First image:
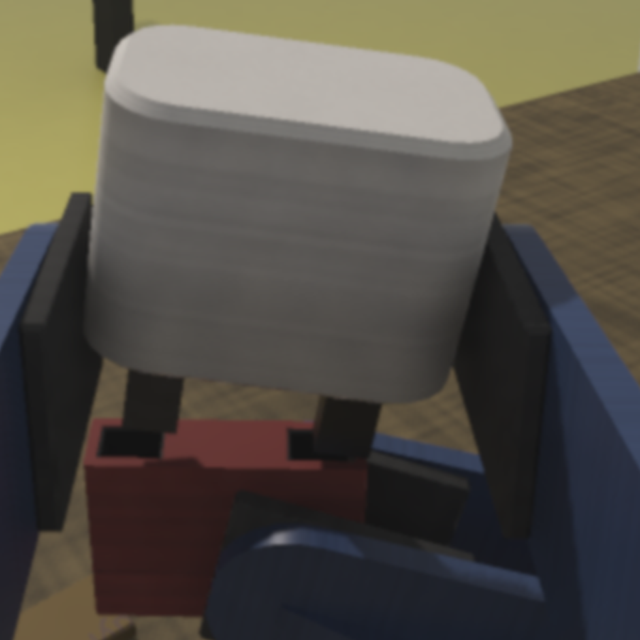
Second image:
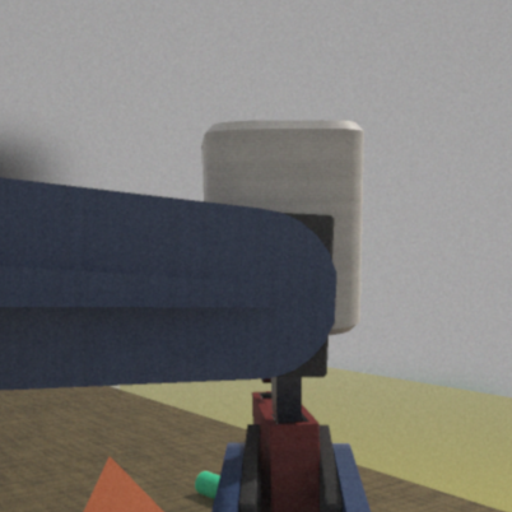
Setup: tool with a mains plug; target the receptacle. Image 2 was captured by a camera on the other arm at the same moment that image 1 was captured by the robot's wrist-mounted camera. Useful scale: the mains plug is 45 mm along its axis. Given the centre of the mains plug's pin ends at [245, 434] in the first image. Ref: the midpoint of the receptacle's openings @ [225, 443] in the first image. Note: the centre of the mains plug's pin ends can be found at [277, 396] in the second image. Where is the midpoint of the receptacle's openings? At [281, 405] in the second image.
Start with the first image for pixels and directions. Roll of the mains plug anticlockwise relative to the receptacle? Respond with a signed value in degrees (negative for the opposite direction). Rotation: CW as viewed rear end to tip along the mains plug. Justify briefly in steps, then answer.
Across its tip, its midline runs from [122, 418] to [366, 449]
Matched to the receptacle, that would run from [122, 418] to [366, 449]
So it's rolled about 0°
=> 0
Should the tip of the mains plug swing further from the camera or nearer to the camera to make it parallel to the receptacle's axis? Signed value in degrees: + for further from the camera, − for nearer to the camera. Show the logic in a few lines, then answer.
If it were straight, the mains plug would be seen about 49° from end-on
It's seen about 49° from end-on
Its rear end leans 49 - 49 = 0°
=> 0
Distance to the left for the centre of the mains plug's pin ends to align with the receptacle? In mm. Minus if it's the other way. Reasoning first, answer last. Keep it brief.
Tip at [245, 434], receptacle at [225, 443]
Gap along the axis ≈ 2.1 mm
Pushed straight in, it lands at [245, 448]
Its miss has a component of 19.6 px to the right
Scale that way ≈ 8.61 px/mm
Offset = 19.6 / 8.61 = 2.3 mm
=> +2.3
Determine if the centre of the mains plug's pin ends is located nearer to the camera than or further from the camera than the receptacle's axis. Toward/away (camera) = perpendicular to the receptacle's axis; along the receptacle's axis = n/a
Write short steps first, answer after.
The first image: tip at [245, 434], receptacle at [225, 443]
The second image: tip at [277, 396], receptacle at [281, 405]
Let g be the gap along the axis, d the offset away from the first image's camera, and s the offset to the right in the first image
s ≈ 2.3 mm
In the first image it looks 0.9 mm out along the axis: 0.75 g + 0.66 d - 0.01 s = 0.9
In the second image it looks -0.6 mm across the axis (right is positive): 0.99 d + 0.16 s = -0.6
Solving: g = 2.1 mm, d = -1.0 mm
=> Nearer
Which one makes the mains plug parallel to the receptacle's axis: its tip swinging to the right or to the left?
Right
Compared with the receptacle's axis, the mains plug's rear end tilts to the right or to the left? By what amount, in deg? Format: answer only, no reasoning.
Right, 8°
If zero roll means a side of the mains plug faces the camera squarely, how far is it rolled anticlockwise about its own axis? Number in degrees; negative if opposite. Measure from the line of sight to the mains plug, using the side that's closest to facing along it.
+6
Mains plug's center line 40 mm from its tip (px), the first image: [300, 122]
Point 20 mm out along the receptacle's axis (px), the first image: [223, 298]
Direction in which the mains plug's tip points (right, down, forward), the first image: [-0.13, 0.90, 0.41]
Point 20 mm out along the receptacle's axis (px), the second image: [278, 296]
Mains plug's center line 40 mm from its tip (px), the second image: [274, 163]
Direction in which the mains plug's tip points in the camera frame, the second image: [0.02, 0.96, 0.27]
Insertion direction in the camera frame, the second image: [0.03, 0.99, 0.13]
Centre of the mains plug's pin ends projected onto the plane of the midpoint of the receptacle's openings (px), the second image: [277, 408]
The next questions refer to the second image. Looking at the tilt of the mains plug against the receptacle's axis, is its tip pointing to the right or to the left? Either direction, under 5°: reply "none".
none
